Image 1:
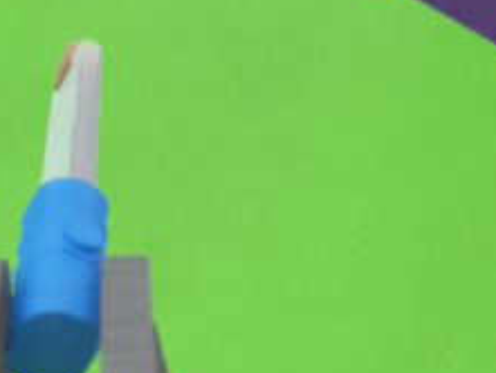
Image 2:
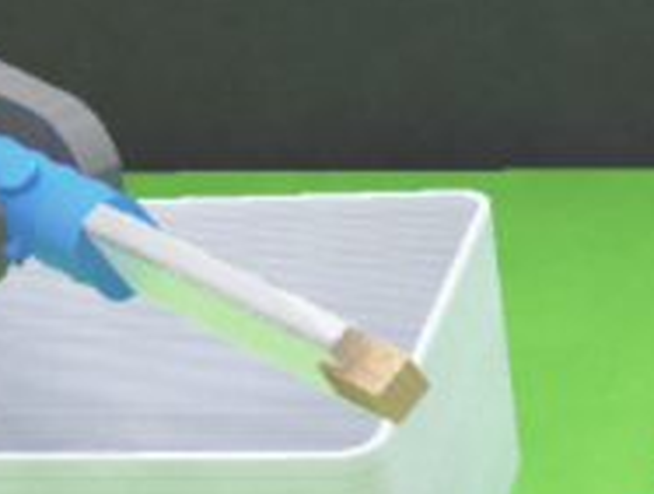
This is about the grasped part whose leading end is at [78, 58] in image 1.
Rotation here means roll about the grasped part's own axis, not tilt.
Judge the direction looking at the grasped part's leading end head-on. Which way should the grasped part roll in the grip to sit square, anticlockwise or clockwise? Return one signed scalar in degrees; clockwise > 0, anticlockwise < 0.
+27.5
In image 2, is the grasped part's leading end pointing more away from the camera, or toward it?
toward
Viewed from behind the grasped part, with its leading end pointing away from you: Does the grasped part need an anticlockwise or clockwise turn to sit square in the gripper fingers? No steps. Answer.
anticlockwise
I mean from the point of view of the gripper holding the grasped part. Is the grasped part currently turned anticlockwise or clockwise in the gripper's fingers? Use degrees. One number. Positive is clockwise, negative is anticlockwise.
+27.5
